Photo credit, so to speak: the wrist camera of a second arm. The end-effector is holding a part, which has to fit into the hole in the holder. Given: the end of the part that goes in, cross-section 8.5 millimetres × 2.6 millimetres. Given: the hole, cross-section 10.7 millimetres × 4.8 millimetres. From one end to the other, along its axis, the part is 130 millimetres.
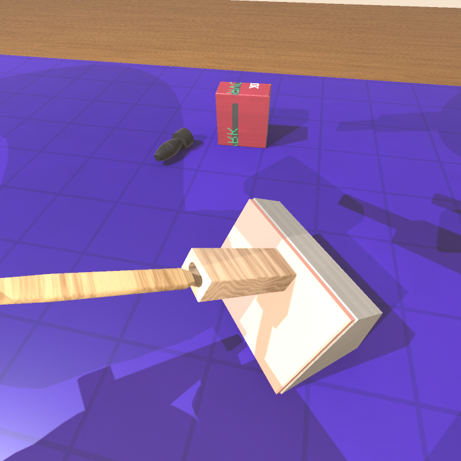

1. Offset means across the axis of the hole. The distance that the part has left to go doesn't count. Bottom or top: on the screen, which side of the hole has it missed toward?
bottom
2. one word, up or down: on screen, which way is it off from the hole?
down
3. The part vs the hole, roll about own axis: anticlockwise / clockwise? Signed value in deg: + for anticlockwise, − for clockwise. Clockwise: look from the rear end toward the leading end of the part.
-6
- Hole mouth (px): x=195, y=274
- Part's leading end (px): x=192, y=277
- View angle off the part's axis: 57 deg
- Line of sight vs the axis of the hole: 57 deg
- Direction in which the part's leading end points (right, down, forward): [0.77, 0.04, 0.64]
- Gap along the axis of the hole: 0.0008 m
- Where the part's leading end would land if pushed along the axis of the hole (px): x=193, y=277
